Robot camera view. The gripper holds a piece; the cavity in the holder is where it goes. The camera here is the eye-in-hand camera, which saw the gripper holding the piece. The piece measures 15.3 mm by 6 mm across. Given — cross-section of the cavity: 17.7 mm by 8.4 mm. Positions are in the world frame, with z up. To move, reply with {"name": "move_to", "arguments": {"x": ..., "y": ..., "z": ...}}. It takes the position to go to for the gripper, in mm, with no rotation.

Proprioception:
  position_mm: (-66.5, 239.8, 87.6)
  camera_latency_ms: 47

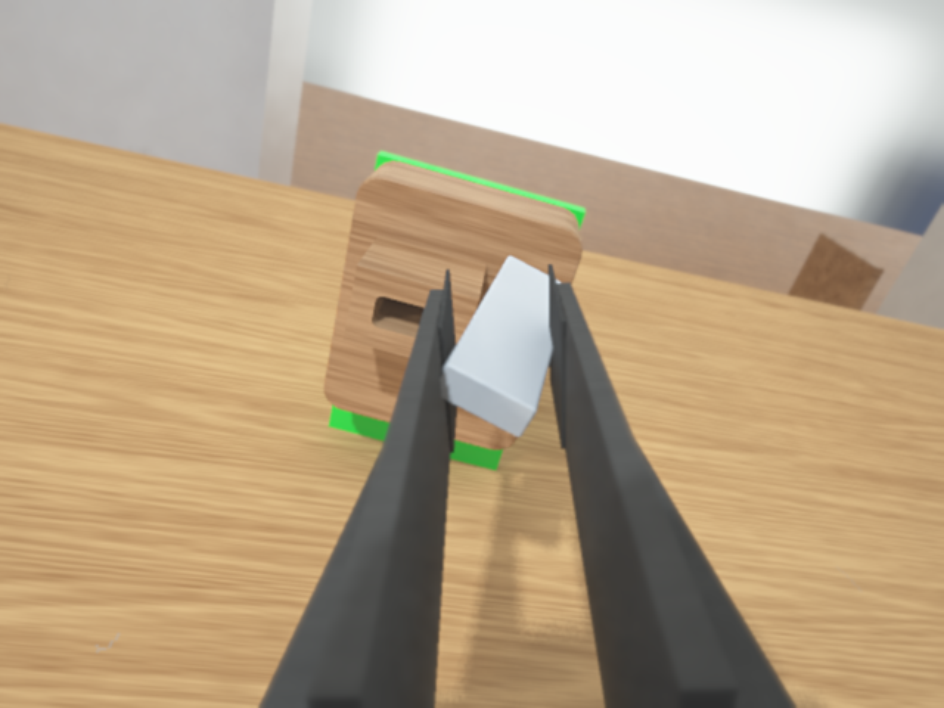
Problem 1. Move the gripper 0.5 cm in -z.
{"name": "move_to", "arguments": {"x": -66.5, "y": 239.8, "z": 82.6}}
